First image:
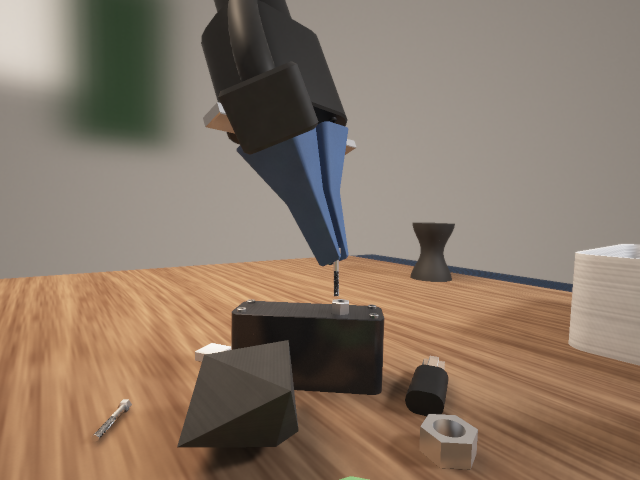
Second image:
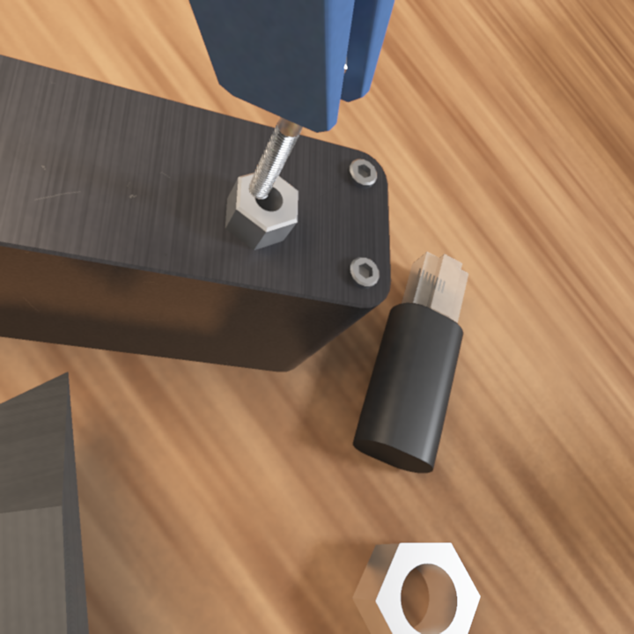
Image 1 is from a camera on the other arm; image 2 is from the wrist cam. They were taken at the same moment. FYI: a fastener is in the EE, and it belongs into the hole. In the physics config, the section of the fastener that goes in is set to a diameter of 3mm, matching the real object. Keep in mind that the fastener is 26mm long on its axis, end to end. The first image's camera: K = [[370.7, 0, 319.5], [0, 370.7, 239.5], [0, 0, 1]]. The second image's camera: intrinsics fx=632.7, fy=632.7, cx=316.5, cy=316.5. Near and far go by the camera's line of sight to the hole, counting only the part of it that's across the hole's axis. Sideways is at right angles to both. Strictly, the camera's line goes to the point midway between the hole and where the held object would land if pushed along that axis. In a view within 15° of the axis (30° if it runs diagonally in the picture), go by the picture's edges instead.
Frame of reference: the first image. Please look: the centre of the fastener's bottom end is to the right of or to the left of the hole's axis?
Left

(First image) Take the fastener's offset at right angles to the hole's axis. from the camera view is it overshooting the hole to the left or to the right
to the left

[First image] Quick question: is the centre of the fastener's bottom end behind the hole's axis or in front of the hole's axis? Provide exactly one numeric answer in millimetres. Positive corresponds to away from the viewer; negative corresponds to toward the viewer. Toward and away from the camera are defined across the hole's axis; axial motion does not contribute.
-0.9

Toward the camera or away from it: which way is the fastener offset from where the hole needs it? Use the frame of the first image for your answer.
Toward

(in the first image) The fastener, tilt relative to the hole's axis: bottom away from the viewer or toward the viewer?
Toward

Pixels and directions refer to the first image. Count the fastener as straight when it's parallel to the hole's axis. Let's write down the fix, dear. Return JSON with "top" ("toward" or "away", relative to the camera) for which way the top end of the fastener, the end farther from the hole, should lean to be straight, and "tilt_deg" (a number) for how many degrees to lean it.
{"top": "toward", "tilt_deg": 2.4}
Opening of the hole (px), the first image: (340, 300)
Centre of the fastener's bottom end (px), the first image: (336, 296)
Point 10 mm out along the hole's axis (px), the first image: (341, 282)
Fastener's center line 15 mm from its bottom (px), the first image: (336, 268)
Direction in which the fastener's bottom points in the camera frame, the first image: [0.01, 1.00, 0.03]
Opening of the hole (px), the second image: (268, 198)
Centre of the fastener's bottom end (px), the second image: (258, 190)
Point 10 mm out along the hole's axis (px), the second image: (292, 159)
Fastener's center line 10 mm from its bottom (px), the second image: (280, 145)
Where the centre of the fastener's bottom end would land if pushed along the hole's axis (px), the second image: (252, 200)
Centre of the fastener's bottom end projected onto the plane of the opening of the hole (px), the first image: (336, 301)

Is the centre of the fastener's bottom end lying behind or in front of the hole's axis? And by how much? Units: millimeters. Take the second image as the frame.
In front, 1.8 mm

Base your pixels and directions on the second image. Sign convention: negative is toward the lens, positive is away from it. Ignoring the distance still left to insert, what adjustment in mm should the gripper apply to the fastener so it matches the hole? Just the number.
1.8
